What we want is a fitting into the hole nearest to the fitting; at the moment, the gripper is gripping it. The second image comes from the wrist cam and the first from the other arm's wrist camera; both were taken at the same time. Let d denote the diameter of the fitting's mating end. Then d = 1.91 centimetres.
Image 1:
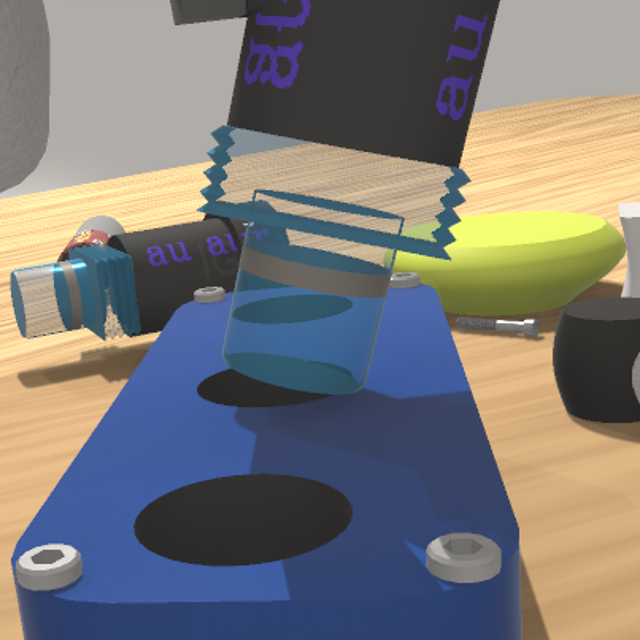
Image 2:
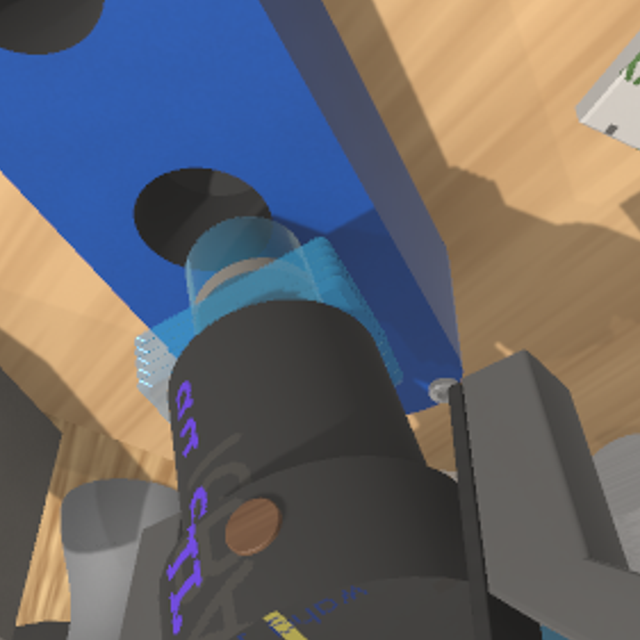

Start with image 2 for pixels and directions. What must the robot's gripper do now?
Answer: Tilt the fitting's rear end 11° left and 13° away from the camera, pivoting on its tip. Move the fitting 7.3 mm left and 4.7 mm towards the camera. Then guide it straight in.
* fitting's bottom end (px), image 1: (292, 372)
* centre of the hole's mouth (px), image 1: (274, 382)
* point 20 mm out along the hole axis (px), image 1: (261, 241)
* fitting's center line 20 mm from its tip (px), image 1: (324, 221)
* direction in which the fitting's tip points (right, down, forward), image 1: [-0.17, 0.95, 0.25]
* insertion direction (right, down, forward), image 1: [0.12, 0.96, 0.27]
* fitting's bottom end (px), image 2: (245, 266)
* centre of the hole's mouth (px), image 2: (203, 222)
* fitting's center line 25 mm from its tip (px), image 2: (271, 365)
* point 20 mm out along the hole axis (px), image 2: (189, 317)
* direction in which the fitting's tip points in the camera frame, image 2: [-0.22, -0.59, 0.77]
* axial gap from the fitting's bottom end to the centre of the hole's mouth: 3.7 mm
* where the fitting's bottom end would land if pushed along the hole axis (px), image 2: (246, 249)
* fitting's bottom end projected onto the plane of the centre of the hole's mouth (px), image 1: (294, 399)
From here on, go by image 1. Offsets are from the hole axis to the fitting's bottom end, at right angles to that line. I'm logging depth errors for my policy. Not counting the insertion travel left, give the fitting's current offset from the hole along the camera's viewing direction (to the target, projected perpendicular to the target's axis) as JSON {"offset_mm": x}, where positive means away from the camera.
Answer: {"offset_mm": -8.3}
